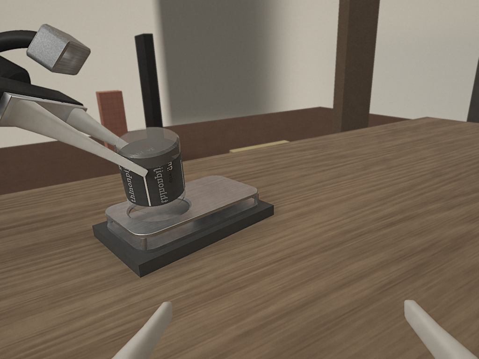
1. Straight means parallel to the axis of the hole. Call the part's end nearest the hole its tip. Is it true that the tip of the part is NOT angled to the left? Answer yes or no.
yes

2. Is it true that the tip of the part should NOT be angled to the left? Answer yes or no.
no

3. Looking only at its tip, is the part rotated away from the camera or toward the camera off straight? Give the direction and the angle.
Away from the camera, 15°
